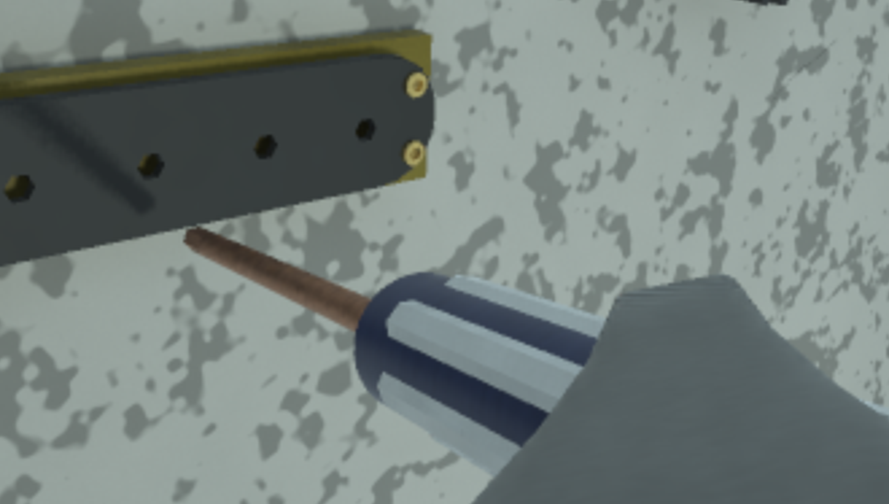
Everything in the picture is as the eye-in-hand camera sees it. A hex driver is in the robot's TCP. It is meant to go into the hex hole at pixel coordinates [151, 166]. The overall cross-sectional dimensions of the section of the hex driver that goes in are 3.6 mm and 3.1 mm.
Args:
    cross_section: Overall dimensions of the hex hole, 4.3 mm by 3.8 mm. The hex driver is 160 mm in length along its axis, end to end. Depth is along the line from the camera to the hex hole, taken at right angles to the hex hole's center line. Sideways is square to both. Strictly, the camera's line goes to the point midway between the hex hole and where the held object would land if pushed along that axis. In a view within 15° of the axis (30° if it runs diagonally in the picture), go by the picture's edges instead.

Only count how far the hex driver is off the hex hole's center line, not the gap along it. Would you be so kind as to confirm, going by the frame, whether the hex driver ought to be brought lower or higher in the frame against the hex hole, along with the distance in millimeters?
Higher, 5.9 mm

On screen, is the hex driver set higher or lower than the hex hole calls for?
lower

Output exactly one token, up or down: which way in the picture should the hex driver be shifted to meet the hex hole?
up

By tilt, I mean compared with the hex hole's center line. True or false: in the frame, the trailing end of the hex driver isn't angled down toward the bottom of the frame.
True

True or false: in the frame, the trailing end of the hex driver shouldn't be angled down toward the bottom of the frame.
False

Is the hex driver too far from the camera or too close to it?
Too far from the camera, by 4.3 mm.

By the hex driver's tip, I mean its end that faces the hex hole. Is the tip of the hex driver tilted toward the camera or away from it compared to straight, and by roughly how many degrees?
Away from the camera, 21°
